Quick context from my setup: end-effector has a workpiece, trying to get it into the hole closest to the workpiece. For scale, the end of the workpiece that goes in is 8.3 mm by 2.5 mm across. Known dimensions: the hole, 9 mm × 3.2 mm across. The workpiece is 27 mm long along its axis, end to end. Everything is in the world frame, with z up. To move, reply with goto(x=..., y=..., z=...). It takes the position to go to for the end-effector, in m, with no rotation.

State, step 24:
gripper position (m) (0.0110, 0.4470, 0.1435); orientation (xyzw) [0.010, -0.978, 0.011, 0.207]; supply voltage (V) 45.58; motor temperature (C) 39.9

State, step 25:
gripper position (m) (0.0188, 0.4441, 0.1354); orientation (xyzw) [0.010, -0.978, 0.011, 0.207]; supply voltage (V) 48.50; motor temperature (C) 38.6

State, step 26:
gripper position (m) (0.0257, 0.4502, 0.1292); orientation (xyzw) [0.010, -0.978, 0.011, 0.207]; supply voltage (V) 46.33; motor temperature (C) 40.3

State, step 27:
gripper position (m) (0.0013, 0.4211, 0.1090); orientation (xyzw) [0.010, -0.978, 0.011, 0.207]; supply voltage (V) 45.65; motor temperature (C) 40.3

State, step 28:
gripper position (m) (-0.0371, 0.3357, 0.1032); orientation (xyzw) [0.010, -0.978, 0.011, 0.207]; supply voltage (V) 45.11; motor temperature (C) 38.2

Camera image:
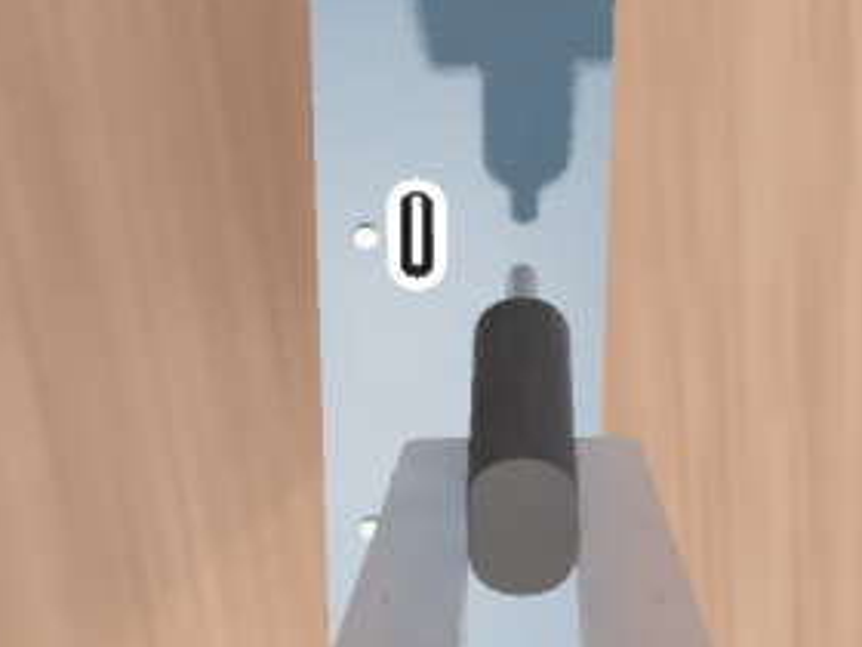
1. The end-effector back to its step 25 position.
goto(x=0.0188, y=0.4441, z=0.1354)
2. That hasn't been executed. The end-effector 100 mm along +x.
goto(x=0.0629, y=0.3357, z=0.1032)
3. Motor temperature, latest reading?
38.2 C
